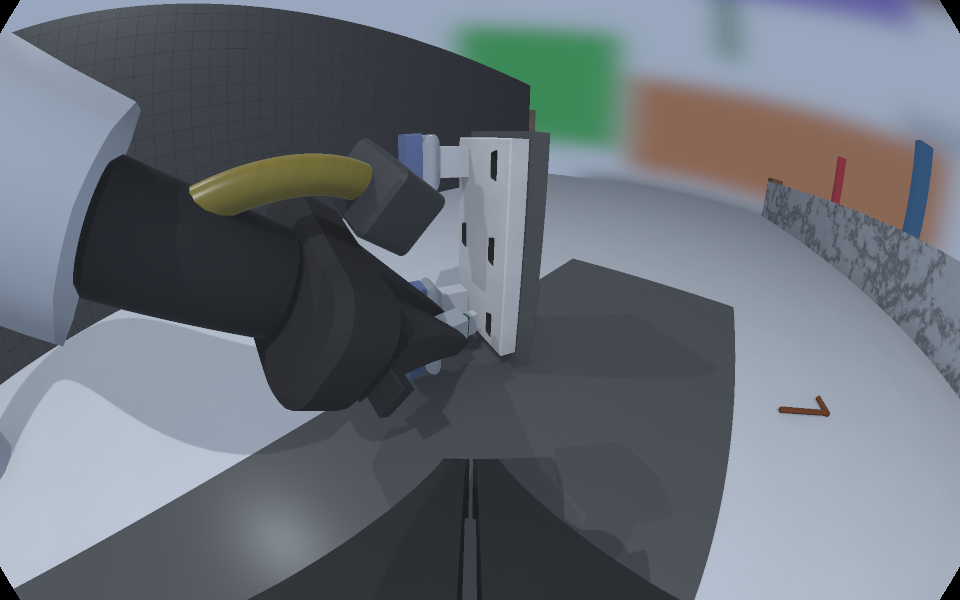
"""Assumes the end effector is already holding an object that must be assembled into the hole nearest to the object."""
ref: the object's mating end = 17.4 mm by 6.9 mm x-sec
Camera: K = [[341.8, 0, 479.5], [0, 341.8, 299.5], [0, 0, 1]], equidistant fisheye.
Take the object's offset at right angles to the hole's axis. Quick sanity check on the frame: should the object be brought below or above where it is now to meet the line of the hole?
Below

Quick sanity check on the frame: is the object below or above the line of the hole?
Above

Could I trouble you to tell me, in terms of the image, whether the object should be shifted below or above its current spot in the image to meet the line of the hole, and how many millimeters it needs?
Below, 4.4 mm

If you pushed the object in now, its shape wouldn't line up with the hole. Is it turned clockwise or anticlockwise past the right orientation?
It's turned clockwise past it.

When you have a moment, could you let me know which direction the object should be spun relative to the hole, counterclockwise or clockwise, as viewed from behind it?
Counterclockwise

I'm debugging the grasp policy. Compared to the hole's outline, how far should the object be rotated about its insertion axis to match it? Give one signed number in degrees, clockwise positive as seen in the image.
-12°

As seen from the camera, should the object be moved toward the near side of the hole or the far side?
far

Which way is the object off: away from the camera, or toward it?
toward

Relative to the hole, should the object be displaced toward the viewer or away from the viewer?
Away from the viewer

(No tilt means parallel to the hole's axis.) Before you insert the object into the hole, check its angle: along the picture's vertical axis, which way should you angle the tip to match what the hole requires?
Down

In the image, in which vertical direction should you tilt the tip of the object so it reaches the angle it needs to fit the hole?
Down

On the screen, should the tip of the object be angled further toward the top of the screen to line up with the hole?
No

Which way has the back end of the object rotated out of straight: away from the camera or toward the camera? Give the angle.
Toward the camera, 6°

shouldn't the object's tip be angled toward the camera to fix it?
yes
